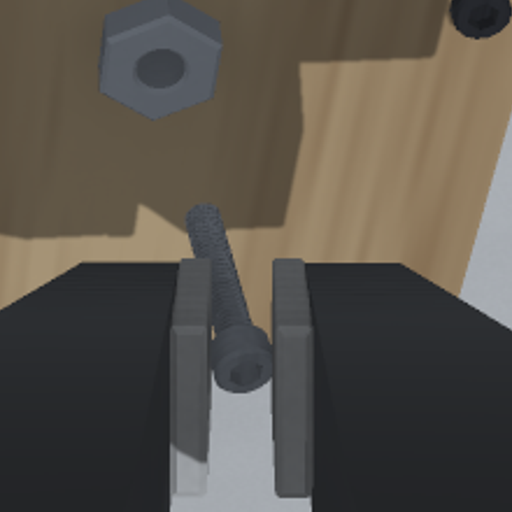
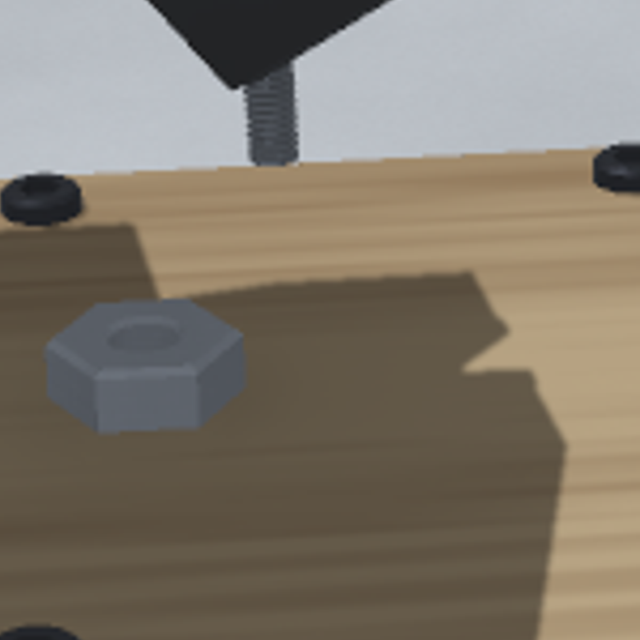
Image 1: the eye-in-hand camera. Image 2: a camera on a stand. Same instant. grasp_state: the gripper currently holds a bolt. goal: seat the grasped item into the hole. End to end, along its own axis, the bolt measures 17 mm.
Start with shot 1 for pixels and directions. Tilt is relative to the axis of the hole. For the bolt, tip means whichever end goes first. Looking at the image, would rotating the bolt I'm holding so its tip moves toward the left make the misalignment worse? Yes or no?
Yes

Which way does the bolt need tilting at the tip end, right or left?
Right

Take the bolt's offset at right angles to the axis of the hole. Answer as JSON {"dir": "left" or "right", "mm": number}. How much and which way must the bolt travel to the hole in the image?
{"dir": "left", "mm": 2.1}

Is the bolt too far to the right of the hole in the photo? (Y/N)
Y

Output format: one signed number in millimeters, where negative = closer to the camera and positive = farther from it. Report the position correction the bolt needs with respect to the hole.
-8.4

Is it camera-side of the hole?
No.

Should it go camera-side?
Yes.
